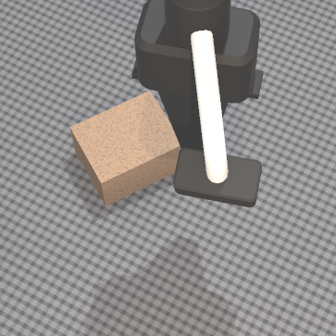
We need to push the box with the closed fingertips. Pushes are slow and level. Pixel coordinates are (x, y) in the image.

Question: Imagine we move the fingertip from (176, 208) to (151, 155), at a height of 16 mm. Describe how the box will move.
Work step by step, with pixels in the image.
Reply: In the image, it goes mostly up.
The center of mass is at (127, 147). Projected to the push's height, it's at (128, 151).
The push's line passes right of the center of mass.
Pushing up, right of the center of mass, turns it counterclockwise.
Answer: It slides, and turns counterclockwise by about 25° (seen from above).
